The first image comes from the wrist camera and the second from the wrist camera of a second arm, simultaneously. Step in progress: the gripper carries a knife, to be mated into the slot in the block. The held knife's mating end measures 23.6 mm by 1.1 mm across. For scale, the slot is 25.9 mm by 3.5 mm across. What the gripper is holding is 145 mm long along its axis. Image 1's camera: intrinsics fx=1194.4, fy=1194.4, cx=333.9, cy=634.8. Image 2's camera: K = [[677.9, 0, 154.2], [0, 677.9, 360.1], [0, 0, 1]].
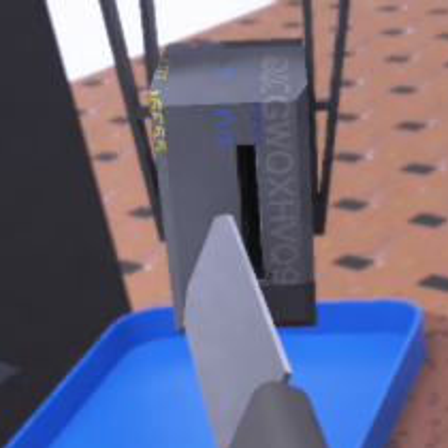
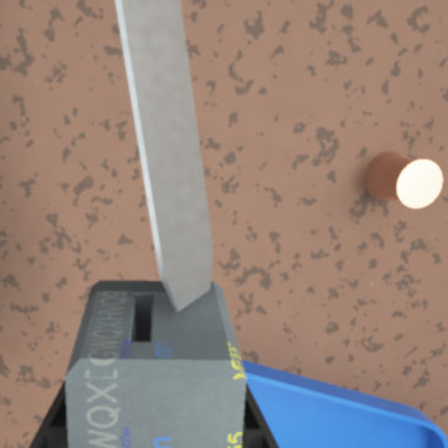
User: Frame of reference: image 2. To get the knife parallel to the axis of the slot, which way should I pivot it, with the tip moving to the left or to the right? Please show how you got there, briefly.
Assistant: Tip at (193,300)
30 mm back along its center line: (171,145)
If it were straight, that would be at (199,144)
The difference has a component of 27.9 px to the left
At about 5.42 px/mm, that's 27.9 / 5.42 = 5.1 mm
Its rear end leans asin(5.1 / 30) = 10° that way, so its tip points to the right
=> left
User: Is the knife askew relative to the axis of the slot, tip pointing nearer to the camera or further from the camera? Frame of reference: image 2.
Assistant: nearer
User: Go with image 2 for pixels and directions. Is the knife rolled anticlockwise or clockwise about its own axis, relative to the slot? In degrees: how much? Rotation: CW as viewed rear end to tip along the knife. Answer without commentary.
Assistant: clockwise, 26°
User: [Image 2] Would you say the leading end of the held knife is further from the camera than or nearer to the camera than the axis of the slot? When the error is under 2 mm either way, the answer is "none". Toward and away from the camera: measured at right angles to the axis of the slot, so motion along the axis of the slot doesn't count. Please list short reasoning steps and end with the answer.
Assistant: Image 2: tip at (193,300), slot at (142,315)
Image 1: tip at (202,254), slot at (250,215)
Let g be the gap along the axis, d the offset away from image 2's camera, and s the offset to the right in image 2
s ≈ 10.0 mm
In image 2 it looks 3.1 mm out along the axis: 0.94 g + 0.35 d - 0.01 s = 3.1
In image 1 it looks 8.1 mm out along the axis: 0.29 g + 0.95 d + 0.1 s = 8.1
Solving: g = 0.7 mm, d = 7.3 mm
=> further
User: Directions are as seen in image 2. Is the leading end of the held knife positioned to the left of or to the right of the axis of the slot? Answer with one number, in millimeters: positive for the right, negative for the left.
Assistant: +10.0
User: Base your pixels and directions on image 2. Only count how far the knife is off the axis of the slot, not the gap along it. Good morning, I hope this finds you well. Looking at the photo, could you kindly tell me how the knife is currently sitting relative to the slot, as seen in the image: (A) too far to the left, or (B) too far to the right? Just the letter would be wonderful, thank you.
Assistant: B
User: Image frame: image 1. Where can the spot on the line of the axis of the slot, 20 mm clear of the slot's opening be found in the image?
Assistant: (248,248)
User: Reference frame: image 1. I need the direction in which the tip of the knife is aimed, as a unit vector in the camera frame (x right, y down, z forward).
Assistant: [-0.21, -0.65, 0.73]
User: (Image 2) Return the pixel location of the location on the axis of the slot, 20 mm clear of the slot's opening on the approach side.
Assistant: (142,210)
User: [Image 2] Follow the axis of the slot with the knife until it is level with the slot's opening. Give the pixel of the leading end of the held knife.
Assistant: (193,303)
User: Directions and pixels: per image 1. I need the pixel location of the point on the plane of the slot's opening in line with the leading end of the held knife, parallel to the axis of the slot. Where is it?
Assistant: (202,253)
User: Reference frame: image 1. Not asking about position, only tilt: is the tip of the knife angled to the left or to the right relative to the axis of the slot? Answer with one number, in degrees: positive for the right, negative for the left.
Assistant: -11
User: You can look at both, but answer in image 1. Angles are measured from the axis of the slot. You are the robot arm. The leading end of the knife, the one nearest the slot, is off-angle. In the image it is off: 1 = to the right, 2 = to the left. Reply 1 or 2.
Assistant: 2
